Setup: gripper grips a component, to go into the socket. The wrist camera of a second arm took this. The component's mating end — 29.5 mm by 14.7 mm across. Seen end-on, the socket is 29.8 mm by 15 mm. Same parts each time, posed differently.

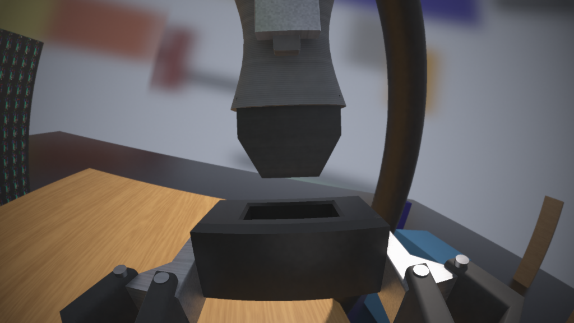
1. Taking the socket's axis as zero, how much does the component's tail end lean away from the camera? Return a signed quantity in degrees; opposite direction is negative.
0
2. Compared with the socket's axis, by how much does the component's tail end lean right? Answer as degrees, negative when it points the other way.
0
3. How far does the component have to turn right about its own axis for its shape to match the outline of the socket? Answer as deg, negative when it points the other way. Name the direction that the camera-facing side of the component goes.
0
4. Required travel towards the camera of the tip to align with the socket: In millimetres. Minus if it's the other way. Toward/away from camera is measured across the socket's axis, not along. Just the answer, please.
0.0

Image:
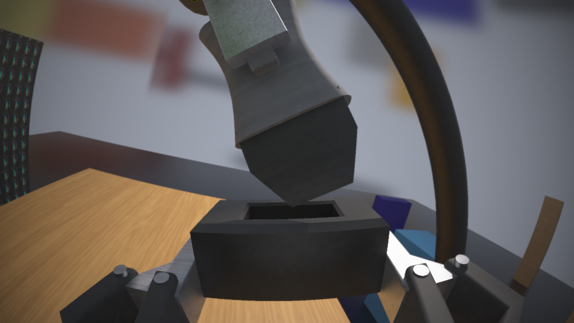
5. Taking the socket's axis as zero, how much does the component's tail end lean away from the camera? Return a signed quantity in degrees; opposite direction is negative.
+12
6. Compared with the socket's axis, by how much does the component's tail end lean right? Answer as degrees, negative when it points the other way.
-21
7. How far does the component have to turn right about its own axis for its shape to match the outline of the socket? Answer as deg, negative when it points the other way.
+9
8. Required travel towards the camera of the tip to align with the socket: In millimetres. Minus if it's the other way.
-10.1

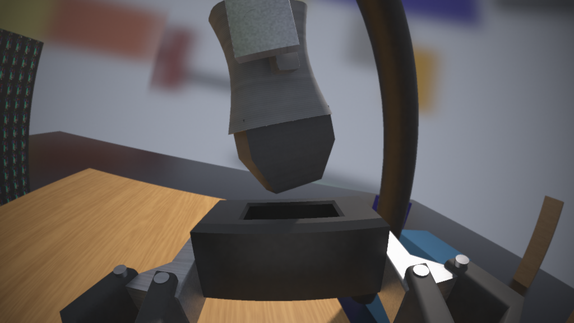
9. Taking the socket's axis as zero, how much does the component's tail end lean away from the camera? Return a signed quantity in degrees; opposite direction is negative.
-1
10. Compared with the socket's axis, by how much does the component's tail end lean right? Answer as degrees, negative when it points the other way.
-10
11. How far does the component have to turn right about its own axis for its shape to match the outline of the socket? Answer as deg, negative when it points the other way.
-27
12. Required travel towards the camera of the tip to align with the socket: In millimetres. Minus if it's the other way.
+4.7

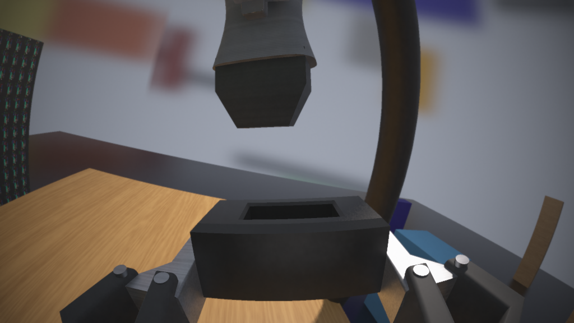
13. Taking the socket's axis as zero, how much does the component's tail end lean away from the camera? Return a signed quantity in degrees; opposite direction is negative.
0
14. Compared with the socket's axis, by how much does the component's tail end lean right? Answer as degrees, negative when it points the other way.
0
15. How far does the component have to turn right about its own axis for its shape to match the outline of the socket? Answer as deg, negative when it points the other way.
+12
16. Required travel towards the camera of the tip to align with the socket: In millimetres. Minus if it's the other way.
+5.2

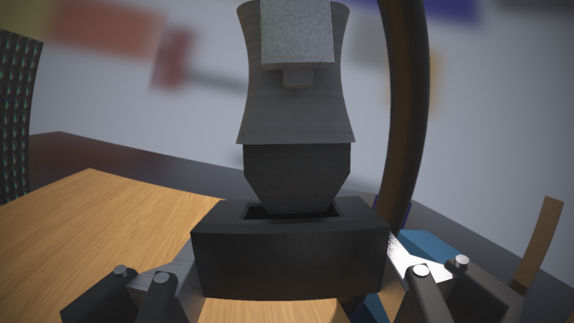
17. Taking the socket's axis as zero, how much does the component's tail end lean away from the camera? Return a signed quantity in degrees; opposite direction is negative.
-1
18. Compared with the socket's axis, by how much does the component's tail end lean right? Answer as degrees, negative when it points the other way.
+1
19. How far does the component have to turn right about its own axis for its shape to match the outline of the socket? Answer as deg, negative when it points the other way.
-2
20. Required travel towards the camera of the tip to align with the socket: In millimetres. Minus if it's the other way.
-2.6

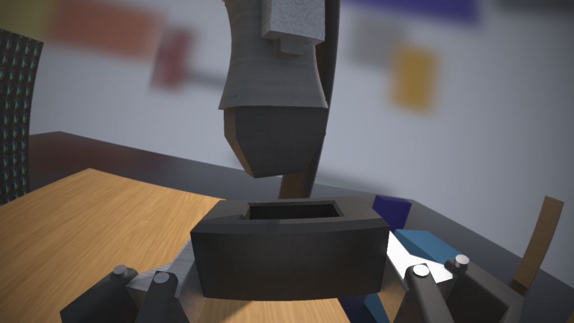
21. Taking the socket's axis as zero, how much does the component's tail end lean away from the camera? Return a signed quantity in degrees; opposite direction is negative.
-2
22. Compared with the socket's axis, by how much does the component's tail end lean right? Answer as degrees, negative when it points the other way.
+1
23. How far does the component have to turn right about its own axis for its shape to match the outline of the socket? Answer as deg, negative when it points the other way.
-27
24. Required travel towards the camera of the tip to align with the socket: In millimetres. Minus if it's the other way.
+2.5

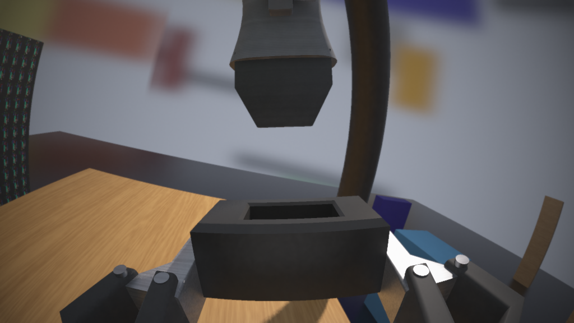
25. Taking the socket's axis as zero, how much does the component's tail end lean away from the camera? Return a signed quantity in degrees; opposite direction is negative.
0
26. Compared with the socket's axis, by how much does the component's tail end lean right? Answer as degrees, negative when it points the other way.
0
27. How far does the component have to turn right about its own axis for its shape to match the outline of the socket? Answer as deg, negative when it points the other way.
+1
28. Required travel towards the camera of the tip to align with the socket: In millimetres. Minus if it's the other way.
+3.8

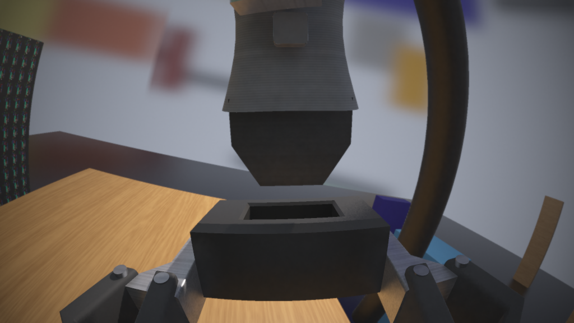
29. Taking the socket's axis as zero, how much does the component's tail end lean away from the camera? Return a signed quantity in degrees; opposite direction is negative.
-12
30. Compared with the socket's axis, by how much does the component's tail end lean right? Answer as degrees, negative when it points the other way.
+1
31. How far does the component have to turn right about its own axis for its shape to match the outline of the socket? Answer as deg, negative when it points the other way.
0
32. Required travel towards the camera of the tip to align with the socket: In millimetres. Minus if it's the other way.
-6.5
